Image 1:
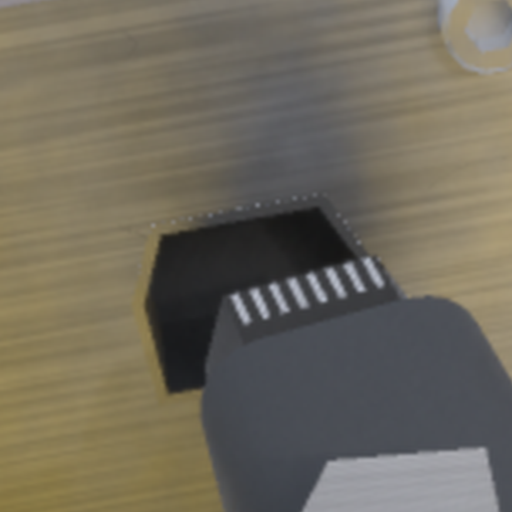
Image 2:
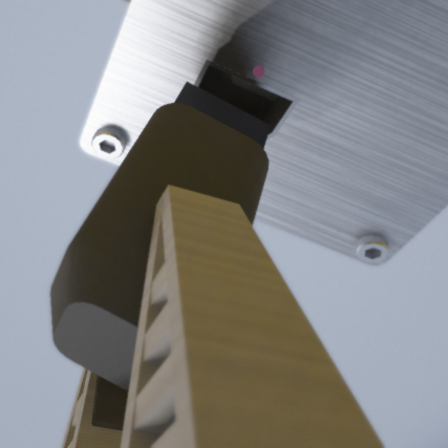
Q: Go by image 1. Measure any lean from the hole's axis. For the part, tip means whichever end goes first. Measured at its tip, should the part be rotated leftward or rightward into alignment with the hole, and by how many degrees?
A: Rightward, 9°
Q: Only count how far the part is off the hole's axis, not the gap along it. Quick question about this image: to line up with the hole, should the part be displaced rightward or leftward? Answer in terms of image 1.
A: It should be displaced leftward.
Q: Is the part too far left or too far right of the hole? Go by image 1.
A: right
